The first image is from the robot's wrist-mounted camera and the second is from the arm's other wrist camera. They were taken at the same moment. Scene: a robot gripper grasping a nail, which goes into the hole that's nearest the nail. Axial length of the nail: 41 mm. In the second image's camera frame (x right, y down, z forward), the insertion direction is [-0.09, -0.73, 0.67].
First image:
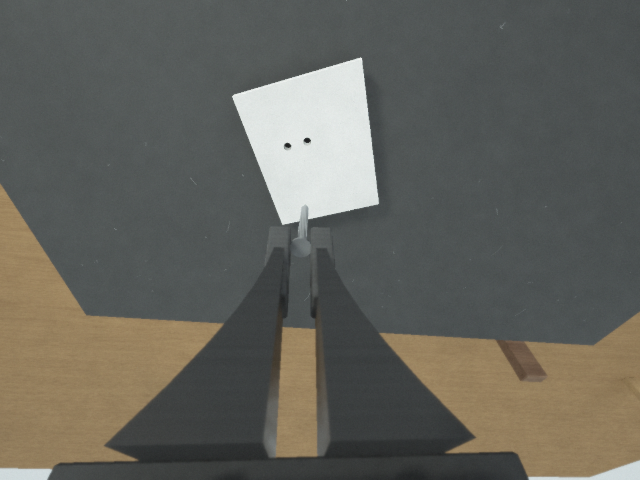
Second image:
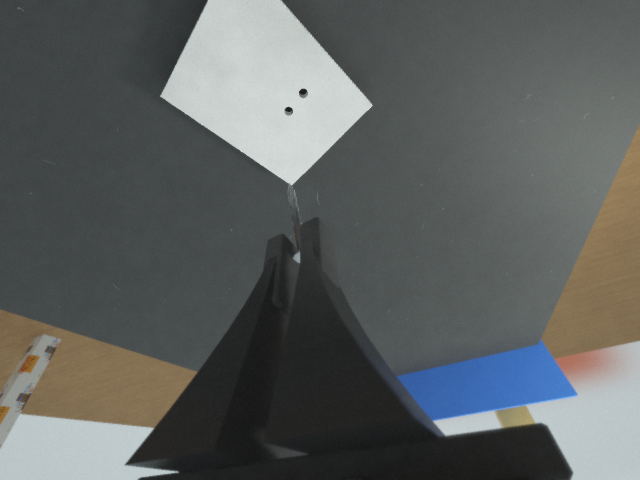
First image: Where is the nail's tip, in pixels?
[305, 204]
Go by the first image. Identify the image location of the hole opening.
[307, 141]
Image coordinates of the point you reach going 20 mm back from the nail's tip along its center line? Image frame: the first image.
[303, 222]
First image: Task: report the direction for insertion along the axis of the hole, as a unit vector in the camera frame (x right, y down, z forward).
[-0.01, -0.61, 0.79]
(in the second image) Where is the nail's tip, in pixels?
[289, 183]
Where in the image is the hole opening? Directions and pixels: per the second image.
[288, 111]
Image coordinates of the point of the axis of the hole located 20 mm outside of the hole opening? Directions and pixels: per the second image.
[289, 124]
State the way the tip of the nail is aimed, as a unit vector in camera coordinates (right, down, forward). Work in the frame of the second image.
[-0.18, -0.79, 0.58]
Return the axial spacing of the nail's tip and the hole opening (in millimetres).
87.5 mm
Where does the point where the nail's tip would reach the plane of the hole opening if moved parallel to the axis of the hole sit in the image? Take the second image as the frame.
[285, 107]
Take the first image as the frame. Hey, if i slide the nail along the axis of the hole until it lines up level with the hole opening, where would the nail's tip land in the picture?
[307, 145]
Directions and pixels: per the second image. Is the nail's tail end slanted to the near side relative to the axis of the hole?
No
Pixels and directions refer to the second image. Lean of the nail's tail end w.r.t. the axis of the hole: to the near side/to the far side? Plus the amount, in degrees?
Far side, 6°
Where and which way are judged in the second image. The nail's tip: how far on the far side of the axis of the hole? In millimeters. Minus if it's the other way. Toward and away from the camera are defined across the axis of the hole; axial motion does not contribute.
-2.5
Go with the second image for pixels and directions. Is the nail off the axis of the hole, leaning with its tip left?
Yes
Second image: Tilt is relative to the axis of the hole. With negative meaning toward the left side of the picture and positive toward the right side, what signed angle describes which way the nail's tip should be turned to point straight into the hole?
+5°
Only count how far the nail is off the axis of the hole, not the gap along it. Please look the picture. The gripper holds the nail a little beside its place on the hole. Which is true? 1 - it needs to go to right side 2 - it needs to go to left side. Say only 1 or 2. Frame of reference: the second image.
1
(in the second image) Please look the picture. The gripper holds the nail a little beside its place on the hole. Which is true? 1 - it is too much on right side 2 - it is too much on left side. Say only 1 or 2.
2
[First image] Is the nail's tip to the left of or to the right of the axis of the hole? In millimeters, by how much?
Right, 0.2 mm
